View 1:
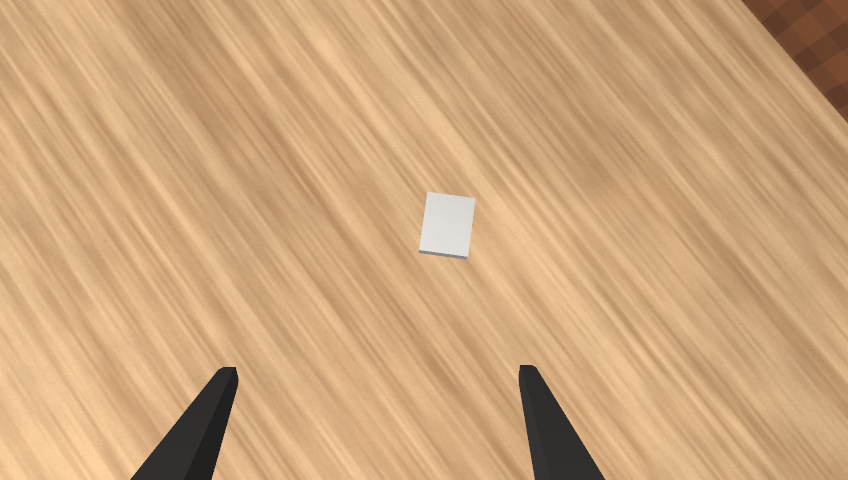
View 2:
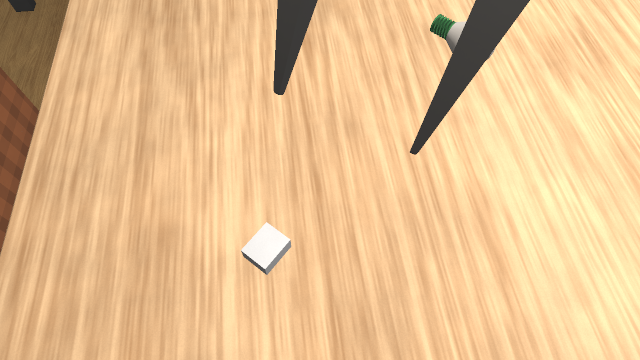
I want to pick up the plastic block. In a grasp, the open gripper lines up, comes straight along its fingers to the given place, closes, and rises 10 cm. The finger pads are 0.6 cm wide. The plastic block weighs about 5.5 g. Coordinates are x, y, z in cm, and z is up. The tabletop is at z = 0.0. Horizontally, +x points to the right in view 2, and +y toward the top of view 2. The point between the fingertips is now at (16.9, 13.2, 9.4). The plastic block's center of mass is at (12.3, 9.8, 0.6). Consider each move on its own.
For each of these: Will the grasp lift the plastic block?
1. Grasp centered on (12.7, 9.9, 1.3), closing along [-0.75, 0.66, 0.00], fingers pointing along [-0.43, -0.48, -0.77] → No
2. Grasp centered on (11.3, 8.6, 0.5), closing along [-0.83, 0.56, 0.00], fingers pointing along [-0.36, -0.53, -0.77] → Yes
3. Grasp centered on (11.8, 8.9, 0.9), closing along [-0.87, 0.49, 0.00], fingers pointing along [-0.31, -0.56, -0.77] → Yes
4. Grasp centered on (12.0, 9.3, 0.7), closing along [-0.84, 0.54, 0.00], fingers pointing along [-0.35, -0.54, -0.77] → Yes
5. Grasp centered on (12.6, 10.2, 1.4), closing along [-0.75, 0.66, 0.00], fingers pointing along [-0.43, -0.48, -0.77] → No
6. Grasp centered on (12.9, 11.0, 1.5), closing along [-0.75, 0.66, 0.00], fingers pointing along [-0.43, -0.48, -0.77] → No
